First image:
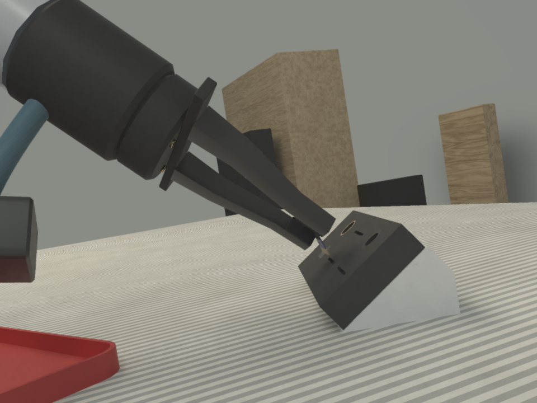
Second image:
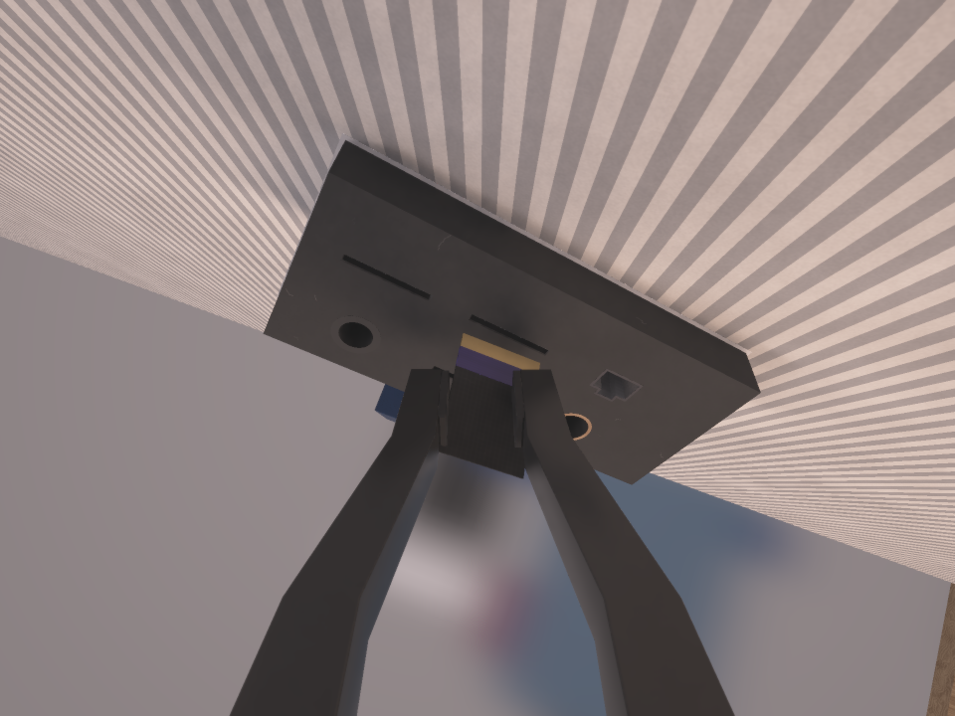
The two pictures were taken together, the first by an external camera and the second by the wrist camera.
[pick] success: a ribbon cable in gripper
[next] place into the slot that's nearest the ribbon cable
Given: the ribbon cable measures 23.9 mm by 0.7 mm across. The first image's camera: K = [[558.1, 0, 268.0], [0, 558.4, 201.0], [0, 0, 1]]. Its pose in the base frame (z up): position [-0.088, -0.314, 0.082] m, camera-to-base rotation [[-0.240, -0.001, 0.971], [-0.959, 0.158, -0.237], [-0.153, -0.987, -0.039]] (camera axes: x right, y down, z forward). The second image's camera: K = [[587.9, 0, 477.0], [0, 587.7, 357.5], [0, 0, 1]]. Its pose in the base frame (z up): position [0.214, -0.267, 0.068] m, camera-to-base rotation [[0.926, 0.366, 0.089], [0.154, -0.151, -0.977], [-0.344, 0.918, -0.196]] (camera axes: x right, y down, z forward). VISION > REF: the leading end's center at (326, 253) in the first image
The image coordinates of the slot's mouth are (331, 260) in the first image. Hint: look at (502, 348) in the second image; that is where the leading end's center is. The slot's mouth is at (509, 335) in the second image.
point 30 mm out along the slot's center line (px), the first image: (296, 226)
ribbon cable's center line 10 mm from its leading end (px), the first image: (318, 239)
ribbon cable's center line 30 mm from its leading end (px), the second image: (483, 450)
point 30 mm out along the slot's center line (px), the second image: (506, 417)
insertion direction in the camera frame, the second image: [0.07, -0.70, 0.71]
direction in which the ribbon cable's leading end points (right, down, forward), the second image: [0.17, -0.86, 0.48]
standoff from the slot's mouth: 0.56 cm
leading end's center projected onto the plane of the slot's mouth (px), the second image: (502, 335)
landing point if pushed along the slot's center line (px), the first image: (332, 259)
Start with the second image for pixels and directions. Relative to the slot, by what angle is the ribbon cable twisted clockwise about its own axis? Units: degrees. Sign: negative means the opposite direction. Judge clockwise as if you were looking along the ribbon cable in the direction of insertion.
-2
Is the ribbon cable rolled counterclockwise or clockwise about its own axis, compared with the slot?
counterclockwise
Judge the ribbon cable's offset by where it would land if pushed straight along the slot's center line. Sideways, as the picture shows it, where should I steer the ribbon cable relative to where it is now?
Further right
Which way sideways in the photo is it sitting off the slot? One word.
left
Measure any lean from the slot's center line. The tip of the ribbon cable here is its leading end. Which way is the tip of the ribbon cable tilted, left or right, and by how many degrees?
Right, 6 degrees
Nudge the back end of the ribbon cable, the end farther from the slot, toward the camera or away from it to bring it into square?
Toward the camera
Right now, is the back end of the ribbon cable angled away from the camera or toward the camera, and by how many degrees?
Away from the camera, 17 degrees
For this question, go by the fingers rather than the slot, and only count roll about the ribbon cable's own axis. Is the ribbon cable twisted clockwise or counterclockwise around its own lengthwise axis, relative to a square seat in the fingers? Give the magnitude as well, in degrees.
clockwise, 25°
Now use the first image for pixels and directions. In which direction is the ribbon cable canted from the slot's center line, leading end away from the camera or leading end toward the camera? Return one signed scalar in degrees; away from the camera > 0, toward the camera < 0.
-3
